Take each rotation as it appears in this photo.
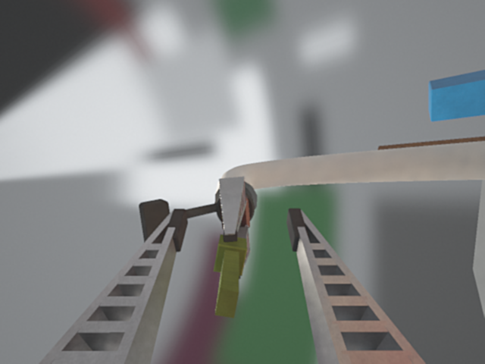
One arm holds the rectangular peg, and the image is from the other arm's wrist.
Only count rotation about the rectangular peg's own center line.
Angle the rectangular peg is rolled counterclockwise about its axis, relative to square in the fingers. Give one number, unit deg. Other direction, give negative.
-15
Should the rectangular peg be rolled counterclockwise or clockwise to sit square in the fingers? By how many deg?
Counterclockwise, 15°
